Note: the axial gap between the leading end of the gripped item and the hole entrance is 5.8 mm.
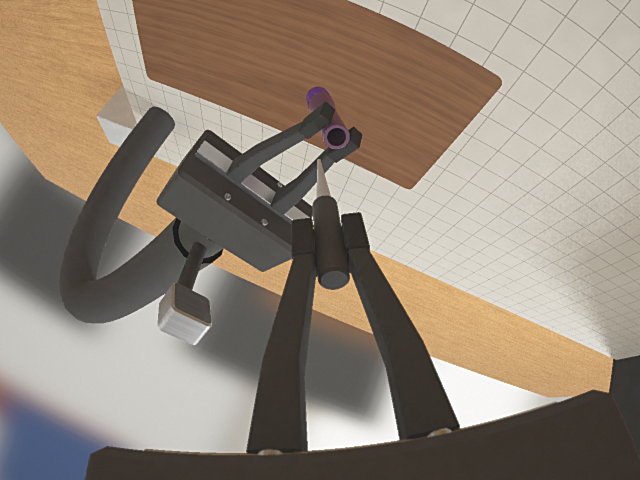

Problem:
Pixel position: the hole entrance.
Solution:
(336, 137)

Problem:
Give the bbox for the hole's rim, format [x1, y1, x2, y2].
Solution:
[327, 127, 346, 146]

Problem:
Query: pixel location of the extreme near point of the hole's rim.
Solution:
(333, 128)

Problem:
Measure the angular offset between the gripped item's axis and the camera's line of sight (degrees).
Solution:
27

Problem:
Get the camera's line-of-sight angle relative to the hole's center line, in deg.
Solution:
20

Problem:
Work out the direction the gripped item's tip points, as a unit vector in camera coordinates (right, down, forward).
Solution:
[-0.06, -0.63, 0.78]

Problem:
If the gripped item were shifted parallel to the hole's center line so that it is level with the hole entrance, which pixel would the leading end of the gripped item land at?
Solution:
(317, 156)

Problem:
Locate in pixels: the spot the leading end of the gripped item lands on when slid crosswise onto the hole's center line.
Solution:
(338, 140)

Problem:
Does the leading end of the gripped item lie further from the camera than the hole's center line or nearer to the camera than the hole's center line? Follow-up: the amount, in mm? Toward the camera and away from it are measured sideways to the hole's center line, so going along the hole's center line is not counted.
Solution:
8 mm further

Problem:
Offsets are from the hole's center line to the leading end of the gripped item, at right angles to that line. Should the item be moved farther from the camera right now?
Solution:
No

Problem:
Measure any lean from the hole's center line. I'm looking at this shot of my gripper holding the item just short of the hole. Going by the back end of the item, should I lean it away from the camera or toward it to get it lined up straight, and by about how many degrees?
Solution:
Toward the camera, 4°

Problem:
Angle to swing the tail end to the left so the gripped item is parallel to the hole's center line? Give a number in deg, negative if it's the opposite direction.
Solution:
-4

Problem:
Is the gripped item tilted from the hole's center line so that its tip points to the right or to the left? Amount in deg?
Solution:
4° right
